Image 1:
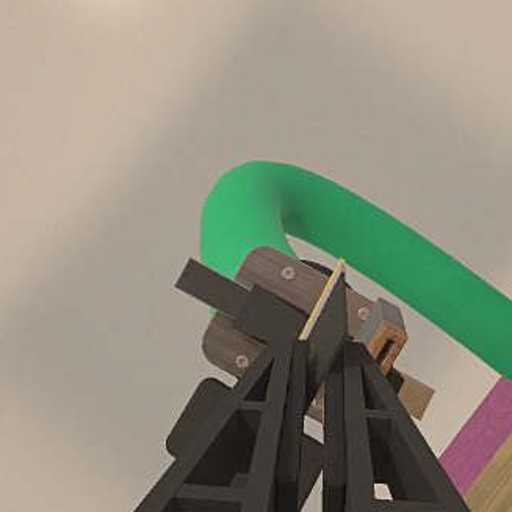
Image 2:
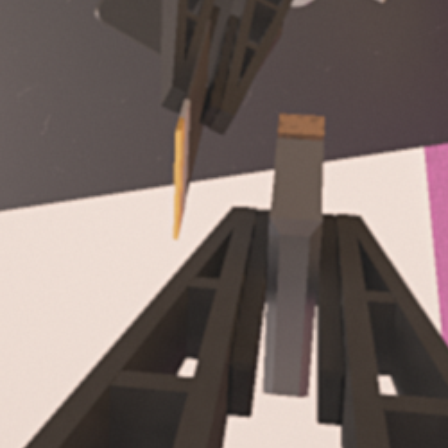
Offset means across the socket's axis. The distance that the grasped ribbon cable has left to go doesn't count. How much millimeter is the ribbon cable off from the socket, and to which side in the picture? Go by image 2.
19.2 mm to the left
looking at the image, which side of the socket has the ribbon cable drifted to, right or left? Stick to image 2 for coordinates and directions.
left
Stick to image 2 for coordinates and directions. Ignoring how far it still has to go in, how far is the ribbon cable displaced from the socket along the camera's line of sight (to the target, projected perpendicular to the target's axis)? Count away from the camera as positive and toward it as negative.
+18.7 mm
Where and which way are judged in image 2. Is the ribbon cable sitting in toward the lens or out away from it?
out
